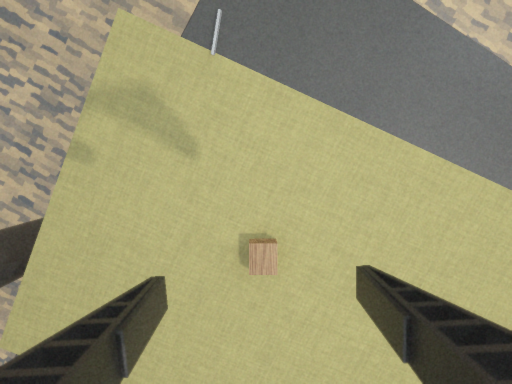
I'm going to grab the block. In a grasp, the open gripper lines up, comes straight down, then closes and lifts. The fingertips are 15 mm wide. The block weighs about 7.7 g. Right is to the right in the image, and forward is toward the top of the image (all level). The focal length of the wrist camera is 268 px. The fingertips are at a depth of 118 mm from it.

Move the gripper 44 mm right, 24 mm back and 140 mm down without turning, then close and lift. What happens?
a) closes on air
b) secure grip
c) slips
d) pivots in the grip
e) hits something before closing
e

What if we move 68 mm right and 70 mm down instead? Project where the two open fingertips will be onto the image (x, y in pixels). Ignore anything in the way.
(296, 242) and (415, 236)

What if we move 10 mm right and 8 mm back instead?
(189, 309) and (376, 299)
